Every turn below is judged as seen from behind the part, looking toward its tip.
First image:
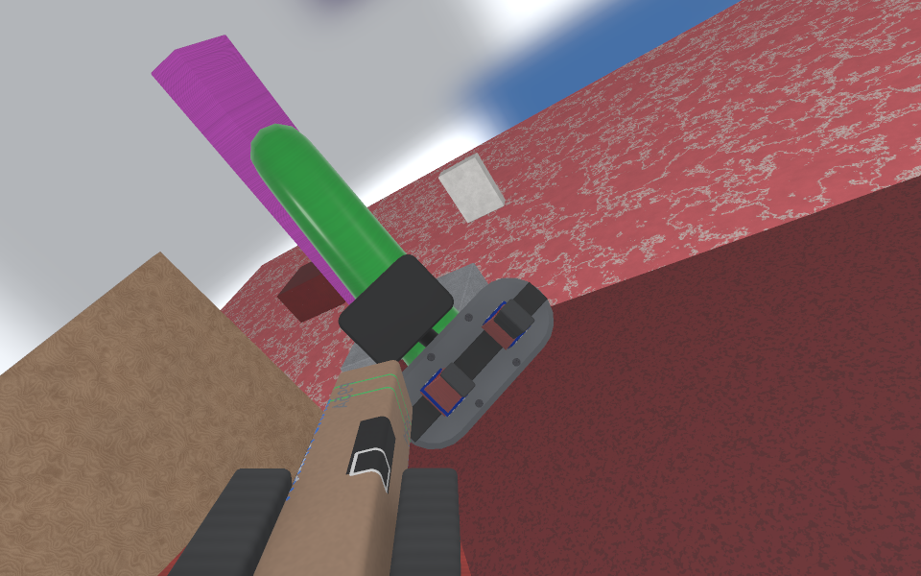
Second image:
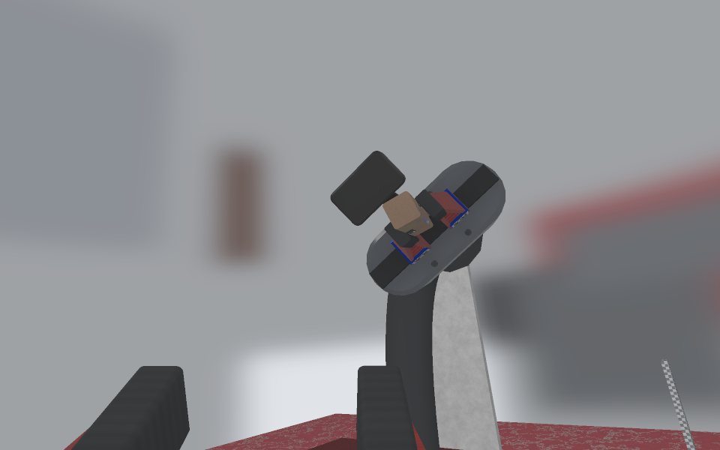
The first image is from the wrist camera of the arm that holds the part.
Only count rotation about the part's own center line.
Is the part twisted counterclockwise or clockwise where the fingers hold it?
Counterclockwise
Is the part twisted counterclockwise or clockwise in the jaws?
Counterclockwise
